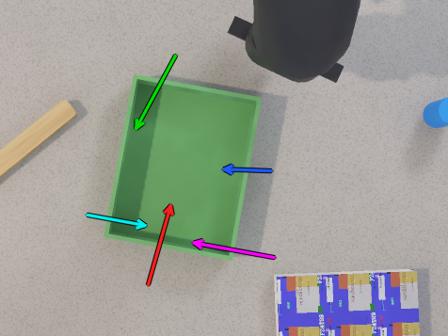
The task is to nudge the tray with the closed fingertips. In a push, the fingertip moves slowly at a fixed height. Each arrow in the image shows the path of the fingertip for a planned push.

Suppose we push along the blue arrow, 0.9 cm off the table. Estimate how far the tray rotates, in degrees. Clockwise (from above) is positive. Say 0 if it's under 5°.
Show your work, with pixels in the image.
The push goes from [271, 170] to [224, 169].
In the image, it goes mostly left.
The center of mass is at [182, 167].
The push's line passes through the center of mass.
Pushing left, through the center of mass, slides it with almost no turn.
Answer: 0
